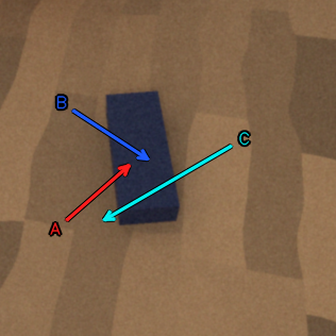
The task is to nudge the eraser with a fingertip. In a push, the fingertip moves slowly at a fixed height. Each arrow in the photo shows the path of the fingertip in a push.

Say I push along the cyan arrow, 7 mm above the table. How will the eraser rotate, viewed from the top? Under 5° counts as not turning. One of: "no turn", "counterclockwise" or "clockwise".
clockwise
